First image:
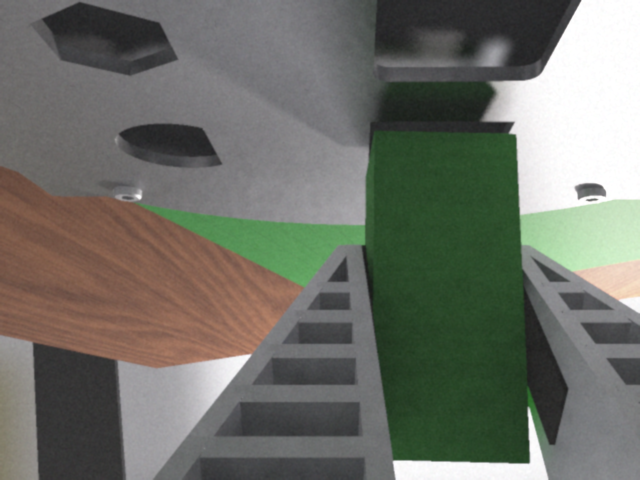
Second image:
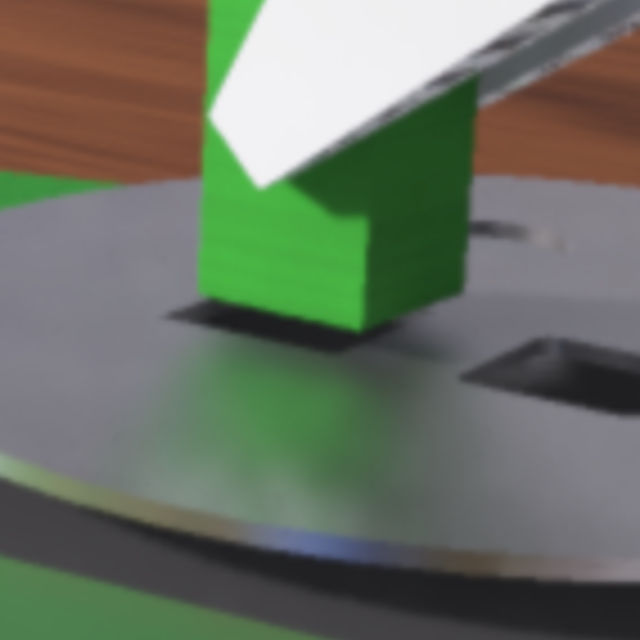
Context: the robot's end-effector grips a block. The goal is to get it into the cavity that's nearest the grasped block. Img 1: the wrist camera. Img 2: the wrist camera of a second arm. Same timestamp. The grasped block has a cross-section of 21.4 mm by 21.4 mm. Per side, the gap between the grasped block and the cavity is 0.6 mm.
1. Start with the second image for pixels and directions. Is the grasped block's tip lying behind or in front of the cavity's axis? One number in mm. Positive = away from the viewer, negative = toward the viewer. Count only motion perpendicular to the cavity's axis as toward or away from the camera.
-1.4
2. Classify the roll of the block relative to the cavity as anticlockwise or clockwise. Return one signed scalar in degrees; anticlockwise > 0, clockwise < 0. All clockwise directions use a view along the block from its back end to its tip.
-3
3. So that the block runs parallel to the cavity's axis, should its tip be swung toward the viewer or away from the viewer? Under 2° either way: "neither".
neither
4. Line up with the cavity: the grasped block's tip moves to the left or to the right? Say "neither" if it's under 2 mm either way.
left
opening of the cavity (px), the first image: (434, 147)
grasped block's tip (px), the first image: (434, 156)
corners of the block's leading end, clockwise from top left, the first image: (374, 130), (516, 133), (484, 177), (365, 175)
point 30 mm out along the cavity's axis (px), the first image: (438, 322)
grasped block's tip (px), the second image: (333, 294)
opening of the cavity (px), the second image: (300, 314)
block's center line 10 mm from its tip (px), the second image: (338, 208)
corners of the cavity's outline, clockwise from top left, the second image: (159, 316), (269, 276), (437, 311), (335, 355)
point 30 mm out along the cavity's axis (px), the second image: (314, 53)
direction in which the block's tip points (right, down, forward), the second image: [-0.10, 0.96, 0.25]
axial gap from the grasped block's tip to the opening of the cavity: 2.9 mm
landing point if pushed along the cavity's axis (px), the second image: (331, 319)
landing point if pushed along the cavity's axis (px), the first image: (434, 139)
